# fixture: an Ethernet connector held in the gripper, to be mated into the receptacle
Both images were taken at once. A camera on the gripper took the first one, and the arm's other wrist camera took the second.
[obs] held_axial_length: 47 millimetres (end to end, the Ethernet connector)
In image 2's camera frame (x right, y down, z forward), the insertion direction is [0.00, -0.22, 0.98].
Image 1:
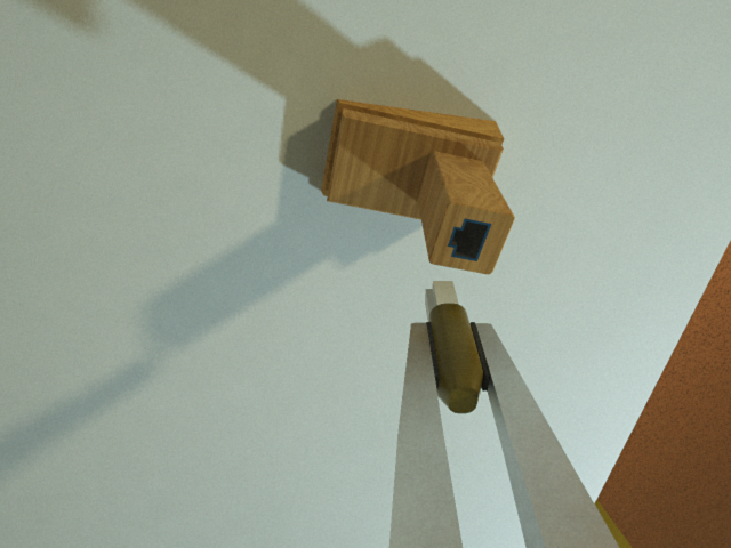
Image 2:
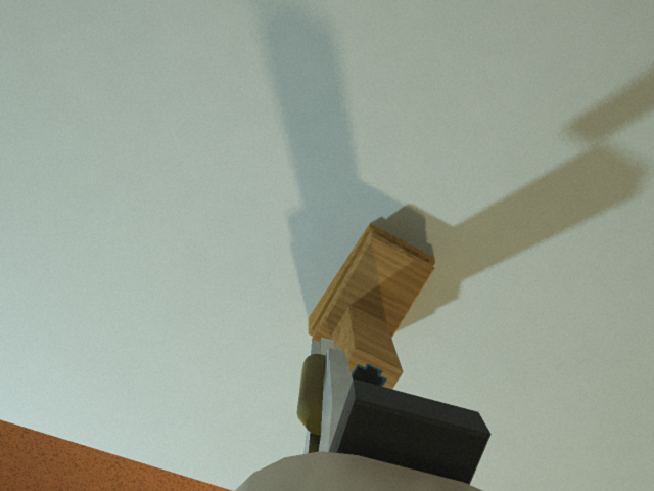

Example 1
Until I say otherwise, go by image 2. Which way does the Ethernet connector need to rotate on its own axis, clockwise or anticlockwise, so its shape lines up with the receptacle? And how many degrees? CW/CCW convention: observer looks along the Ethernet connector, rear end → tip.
clockwise, 12 degrees

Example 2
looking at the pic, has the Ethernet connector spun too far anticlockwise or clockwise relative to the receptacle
anticlockwise

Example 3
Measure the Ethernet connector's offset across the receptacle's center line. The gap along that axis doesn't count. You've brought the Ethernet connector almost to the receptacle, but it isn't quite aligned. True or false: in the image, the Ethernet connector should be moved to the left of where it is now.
False

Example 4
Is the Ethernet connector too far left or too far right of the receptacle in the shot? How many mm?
Left, 16 mm

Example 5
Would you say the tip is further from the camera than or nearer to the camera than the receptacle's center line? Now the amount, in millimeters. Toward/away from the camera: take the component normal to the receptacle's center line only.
nearer, 15 mm

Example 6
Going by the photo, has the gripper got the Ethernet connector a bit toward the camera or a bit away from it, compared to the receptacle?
A bit toward the camera, 15 mm.

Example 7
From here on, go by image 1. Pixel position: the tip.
(441, 294)

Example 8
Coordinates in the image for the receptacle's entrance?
(470, 240)

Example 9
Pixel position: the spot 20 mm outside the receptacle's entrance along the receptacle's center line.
(483, 274)

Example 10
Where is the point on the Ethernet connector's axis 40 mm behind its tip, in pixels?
(459, 379)

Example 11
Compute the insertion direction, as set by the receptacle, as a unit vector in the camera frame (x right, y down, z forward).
[0.01, -0.53, 0.85]

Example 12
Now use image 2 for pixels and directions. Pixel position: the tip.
(323, 350)

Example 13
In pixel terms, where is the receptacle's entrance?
(367, 380)

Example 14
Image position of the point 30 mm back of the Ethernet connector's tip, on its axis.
(322, 391)

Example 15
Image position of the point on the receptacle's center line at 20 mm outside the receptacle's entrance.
(372, 409)

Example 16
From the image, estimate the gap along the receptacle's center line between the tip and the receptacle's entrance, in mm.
0 mm

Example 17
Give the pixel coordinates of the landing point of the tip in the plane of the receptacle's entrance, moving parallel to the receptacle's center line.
(323, 350)

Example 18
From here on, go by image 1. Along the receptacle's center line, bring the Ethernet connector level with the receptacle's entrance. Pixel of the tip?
(441, 294)

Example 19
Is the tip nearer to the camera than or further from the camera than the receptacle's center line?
further

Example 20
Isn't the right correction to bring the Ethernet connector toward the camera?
Yes
